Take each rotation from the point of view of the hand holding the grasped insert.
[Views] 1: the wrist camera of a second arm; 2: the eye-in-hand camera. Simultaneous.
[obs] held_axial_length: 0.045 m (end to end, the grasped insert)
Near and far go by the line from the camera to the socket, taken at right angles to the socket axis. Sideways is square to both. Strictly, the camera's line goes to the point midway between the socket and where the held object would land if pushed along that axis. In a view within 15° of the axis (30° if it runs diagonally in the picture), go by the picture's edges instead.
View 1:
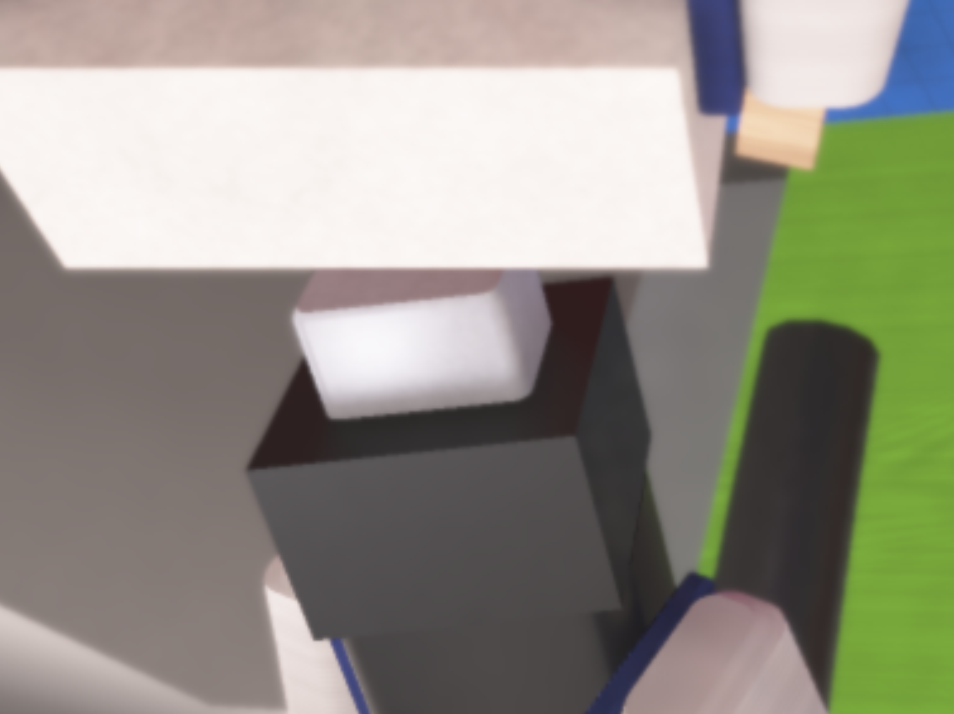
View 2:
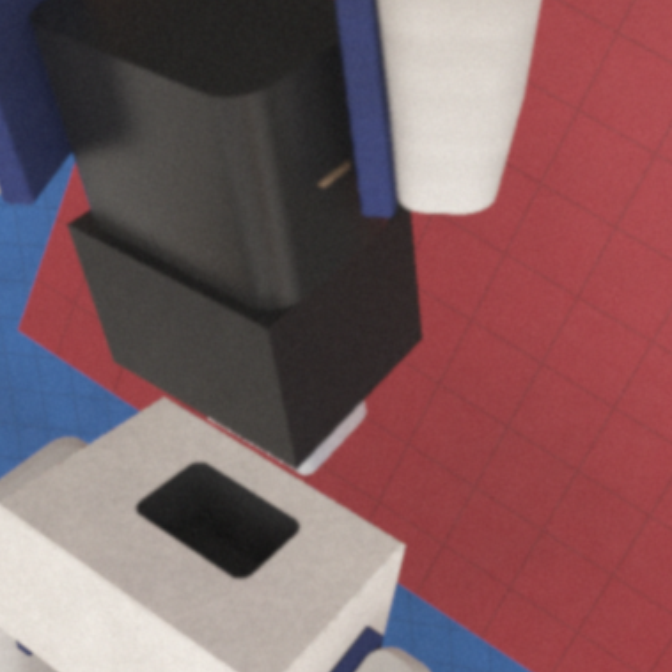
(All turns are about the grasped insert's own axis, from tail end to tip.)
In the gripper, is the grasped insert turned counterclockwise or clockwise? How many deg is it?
clockwise, 29°
